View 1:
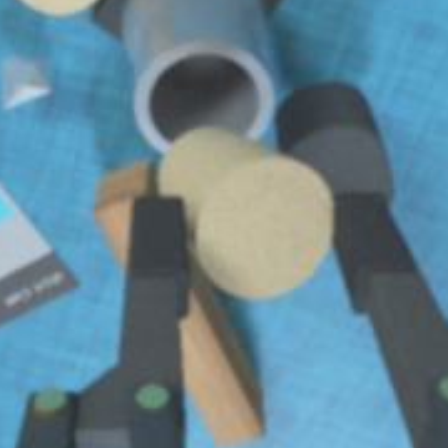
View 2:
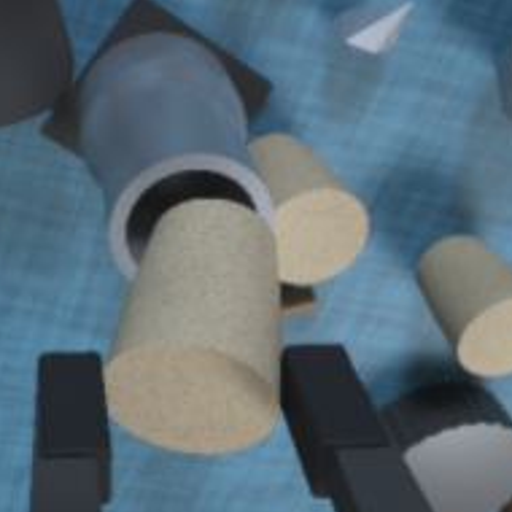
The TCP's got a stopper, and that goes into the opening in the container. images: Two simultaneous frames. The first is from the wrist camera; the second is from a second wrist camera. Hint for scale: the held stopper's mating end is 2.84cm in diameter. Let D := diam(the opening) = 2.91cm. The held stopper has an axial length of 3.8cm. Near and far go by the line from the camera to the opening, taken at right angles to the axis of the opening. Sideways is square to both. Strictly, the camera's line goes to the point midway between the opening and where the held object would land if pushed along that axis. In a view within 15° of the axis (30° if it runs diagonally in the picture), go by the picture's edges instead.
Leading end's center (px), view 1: (206, 175)
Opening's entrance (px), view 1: (204, 104)
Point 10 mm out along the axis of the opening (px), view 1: (206, 123)
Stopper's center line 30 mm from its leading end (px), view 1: (252, 216)
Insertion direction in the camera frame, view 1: [-0.03, -0.50, 0.86]
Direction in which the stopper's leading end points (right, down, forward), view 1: [-0.29, -0.26, 0.92]
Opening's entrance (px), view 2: (191, 230)
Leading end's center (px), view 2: (213, 246)
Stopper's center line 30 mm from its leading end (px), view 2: (193, 365)
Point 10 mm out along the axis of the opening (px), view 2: (198, 253)
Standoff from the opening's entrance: 21 mm
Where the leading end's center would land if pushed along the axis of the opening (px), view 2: (197, 196)
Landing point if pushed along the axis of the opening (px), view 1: (200, 132)
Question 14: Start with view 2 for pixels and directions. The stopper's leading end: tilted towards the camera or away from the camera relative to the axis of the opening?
Towards
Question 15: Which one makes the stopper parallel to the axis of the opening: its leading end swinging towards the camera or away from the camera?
Away
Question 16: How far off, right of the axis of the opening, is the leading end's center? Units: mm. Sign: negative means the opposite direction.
3
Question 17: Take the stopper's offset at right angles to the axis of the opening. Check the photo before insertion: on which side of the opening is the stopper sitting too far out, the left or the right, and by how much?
The right, 3 mm
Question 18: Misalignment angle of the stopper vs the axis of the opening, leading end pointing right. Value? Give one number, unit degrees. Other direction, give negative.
18.9
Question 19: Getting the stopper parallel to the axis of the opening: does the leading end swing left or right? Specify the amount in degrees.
Left, 18.9°
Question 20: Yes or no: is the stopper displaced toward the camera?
Yes
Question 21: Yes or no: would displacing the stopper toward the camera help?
No
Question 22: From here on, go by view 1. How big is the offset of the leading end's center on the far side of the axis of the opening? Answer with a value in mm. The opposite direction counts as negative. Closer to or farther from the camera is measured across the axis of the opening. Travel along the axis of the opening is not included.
8
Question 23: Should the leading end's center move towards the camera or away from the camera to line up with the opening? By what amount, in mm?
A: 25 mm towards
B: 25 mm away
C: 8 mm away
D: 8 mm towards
D
